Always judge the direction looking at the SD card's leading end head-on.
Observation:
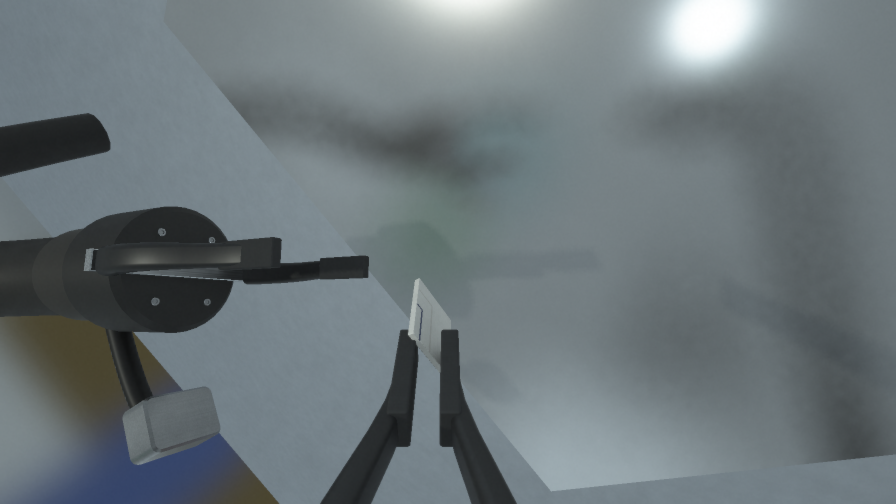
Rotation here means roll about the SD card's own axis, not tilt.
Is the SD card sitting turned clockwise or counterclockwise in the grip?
clockwise
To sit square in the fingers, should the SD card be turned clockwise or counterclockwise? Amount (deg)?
counterclockwise, 31°
